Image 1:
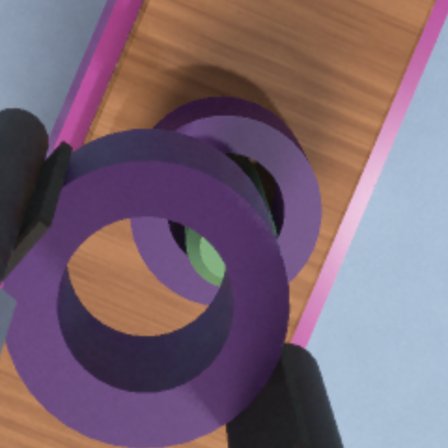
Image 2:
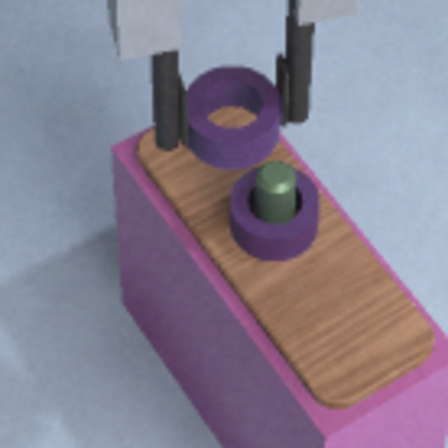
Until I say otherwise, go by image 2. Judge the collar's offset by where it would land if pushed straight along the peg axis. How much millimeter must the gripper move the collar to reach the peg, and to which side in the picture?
15.1 mm to the right
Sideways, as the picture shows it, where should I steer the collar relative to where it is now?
Further right
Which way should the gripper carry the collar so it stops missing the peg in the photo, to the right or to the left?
It should carry it to the right.
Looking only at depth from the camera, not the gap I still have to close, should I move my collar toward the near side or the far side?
Toward the far side.
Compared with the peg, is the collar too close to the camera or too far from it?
Too close
